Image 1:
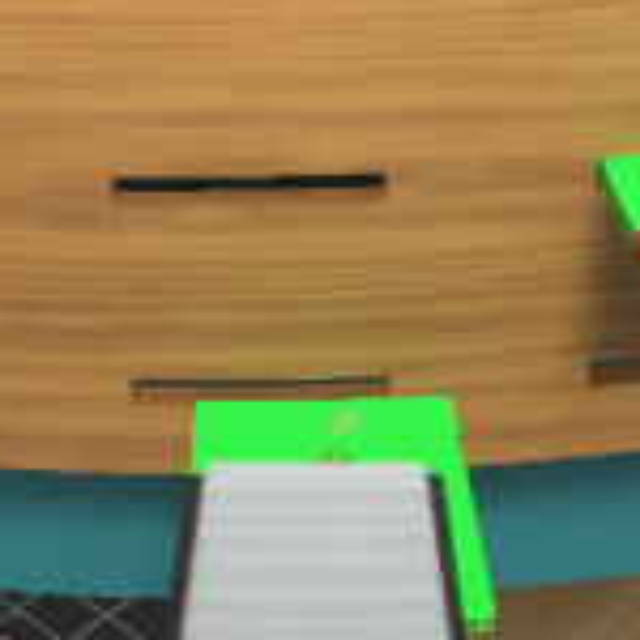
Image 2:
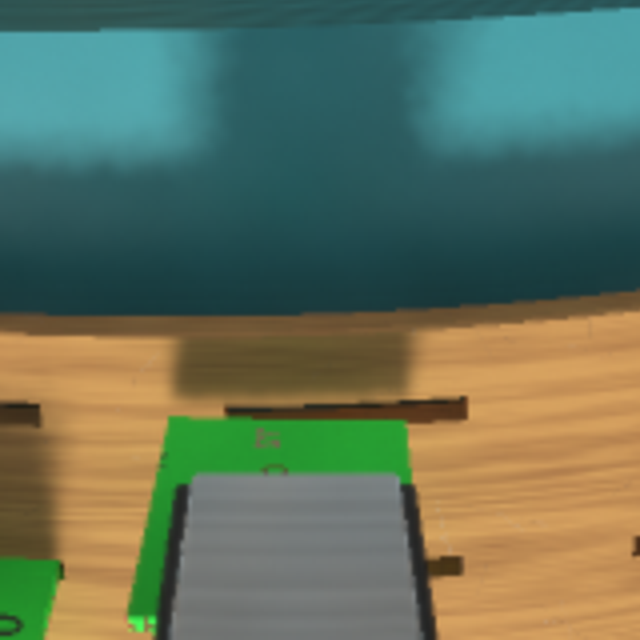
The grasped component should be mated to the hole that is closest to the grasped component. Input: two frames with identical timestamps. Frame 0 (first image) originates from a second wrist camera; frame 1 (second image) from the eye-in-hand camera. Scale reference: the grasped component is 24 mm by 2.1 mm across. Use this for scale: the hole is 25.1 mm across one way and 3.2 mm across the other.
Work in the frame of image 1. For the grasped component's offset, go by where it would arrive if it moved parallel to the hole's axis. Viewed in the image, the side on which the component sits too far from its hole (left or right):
Right
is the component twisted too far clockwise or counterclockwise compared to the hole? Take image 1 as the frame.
clockwise
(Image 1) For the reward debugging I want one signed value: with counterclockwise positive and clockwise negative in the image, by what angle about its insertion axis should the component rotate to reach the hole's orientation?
2°
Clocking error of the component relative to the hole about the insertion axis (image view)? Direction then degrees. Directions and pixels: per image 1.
CW 2 deg
